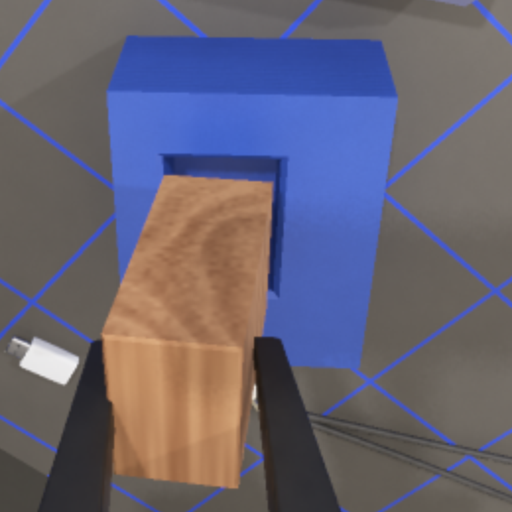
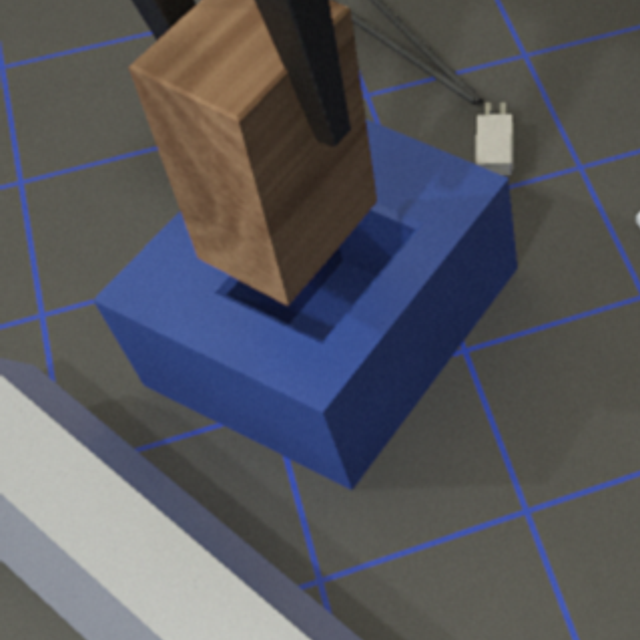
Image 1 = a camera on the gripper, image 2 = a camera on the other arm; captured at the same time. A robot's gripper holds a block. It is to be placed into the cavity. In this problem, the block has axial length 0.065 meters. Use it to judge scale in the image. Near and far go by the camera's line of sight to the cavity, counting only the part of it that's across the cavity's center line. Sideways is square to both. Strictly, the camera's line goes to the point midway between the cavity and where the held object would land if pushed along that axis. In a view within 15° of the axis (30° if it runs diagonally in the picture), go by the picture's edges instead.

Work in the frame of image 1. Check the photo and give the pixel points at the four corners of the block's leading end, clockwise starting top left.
(167, 176), (270, 183), (264, 305), (170, 297)

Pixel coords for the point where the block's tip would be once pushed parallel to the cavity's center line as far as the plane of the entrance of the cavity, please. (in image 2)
(305, 275)

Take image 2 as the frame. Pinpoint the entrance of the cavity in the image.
(321, 257)

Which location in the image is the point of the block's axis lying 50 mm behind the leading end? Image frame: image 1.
(185, 369)

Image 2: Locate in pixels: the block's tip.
(290, 230)

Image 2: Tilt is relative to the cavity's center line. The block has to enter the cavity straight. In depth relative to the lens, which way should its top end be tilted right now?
Away from the lens

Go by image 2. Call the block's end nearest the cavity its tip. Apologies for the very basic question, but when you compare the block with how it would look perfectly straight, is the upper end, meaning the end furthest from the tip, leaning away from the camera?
No

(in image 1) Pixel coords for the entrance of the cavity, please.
(220, 230)

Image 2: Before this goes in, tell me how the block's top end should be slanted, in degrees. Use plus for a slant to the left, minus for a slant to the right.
+3°

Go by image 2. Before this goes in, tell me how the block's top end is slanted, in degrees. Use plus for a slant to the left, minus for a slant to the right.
-3°

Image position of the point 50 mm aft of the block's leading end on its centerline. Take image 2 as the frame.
(254, 86)

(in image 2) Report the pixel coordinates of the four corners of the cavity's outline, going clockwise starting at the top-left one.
(320, 184), (414, 225), (322, 337), (223, 290)

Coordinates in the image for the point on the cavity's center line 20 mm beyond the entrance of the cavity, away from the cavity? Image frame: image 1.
(217, 270)

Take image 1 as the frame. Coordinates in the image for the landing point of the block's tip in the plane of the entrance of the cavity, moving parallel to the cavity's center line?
(220, 208)

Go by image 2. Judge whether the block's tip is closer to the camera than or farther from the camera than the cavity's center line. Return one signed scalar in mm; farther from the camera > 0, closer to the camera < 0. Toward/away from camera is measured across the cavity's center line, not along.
-5

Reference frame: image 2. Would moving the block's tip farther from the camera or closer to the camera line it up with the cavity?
Farther

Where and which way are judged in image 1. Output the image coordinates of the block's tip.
(217, 243)

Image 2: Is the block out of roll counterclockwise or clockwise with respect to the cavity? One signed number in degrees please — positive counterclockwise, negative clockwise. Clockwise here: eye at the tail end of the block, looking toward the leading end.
0
